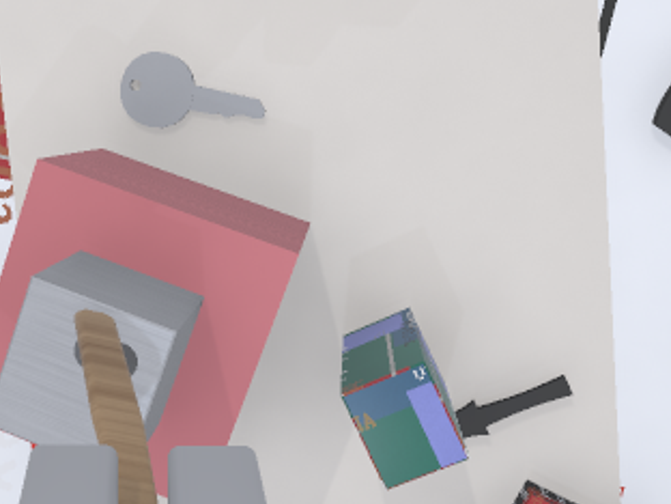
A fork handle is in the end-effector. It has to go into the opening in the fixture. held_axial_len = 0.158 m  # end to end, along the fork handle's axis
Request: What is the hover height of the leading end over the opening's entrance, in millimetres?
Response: 1.6 mm

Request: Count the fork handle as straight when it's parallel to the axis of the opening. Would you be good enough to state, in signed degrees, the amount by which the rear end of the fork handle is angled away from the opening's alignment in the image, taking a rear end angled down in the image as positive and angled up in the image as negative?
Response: +9°

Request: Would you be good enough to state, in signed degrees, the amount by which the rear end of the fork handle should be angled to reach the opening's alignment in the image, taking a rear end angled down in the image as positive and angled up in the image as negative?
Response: -9°

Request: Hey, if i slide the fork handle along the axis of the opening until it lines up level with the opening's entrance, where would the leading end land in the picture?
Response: (94, 313)

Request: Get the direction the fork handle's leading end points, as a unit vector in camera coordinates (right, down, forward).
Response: [-0.09, -0.30, 0.95]

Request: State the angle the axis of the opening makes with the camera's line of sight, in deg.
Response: 18°

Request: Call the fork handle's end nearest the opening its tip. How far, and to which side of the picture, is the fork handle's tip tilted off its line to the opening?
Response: 18° to the left

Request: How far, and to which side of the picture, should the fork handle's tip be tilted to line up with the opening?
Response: 18° to the right

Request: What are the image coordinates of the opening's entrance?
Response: (105, 356)

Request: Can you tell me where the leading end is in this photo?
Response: (93, 314)

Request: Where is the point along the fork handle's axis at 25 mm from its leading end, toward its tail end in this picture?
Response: (102, 353)

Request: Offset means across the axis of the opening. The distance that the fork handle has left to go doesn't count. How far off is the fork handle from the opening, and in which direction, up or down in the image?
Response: 10.4 mm up

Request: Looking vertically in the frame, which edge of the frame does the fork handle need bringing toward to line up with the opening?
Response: The bottom edge

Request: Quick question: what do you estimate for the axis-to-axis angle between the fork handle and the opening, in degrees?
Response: 20°
